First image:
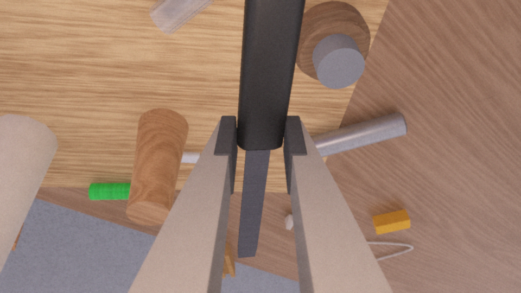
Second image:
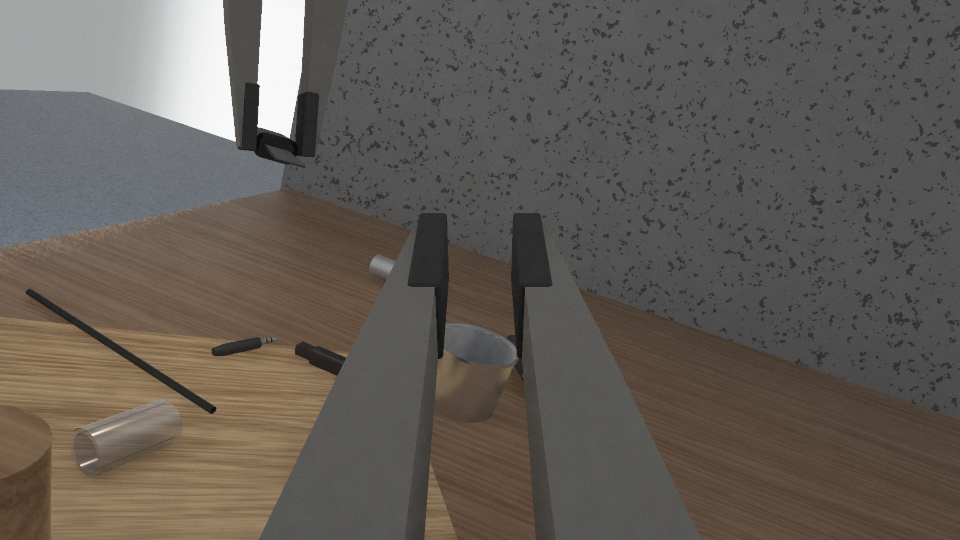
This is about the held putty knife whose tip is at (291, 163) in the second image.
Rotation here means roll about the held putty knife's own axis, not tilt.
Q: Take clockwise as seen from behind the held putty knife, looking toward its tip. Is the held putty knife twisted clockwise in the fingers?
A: no

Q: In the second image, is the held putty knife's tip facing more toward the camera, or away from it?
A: toward
